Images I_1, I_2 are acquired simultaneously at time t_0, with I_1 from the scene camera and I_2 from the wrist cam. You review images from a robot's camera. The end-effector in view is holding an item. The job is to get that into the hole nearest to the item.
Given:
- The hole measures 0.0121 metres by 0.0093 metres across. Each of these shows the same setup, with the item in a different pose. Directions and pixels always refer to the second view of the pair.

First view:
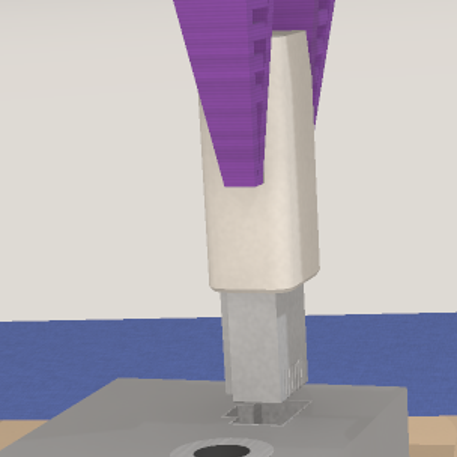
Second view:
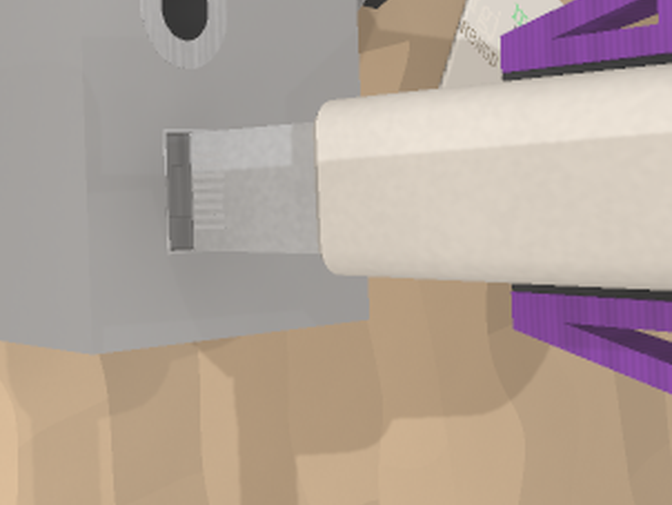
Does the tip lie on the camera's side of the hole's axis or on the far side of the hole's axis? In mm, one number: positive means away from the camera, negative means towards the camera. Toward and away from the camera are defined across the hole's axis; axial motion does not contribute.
-0.1
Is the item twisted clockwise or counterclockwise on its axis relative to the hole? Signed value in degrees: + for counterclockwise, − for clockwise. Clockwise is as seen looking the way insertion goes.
0
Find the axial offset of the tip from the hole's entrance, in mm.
2.7

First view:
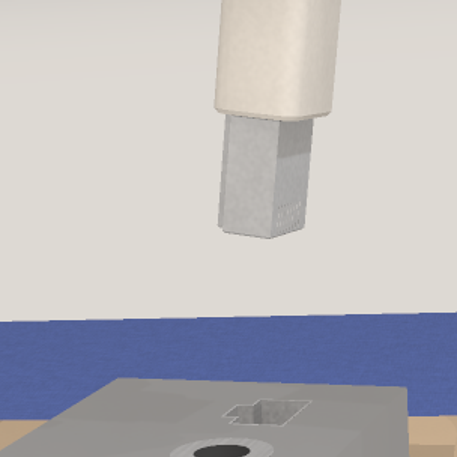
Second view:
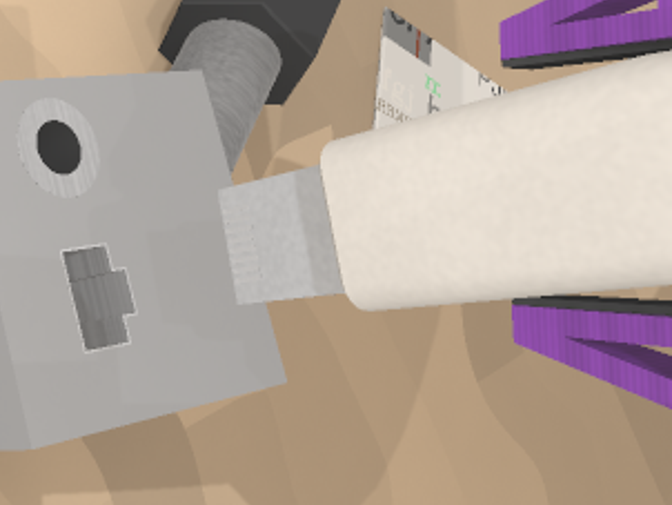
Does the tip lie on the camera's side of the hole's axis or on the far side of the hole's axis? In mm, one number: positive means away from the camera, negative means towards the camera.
-0.9
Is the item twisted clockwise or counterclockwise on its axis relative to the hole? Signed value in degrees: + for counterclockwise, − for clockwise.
-4
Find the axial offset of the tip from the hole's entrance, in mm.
24.8

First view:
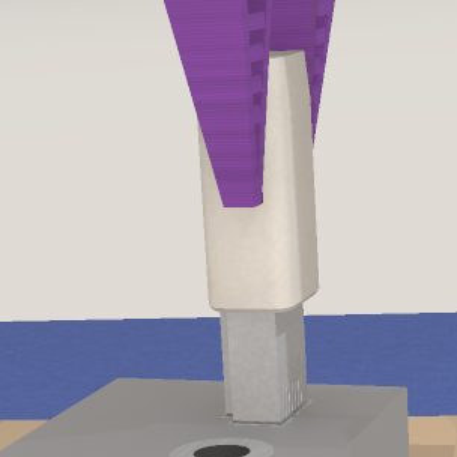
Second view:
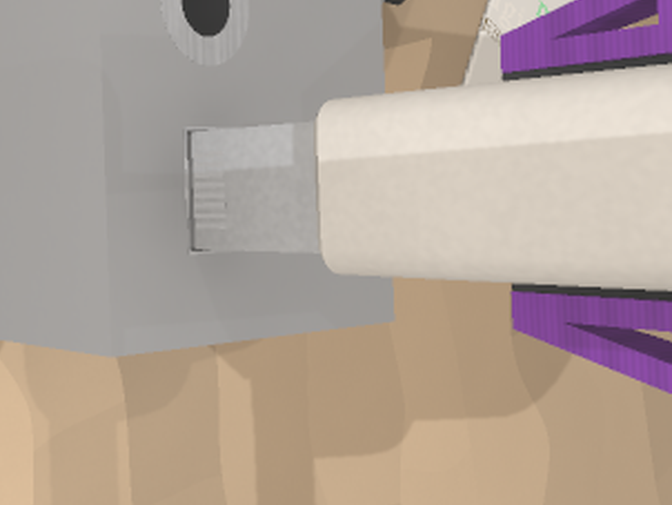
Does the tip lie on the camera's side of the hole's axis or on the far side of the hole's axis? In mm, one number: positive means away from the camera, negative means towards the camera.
0.0
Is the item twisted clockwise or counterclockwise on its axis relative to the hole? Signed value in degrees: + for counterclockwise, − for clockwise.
0
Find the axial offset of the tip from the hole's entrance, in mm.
0.2
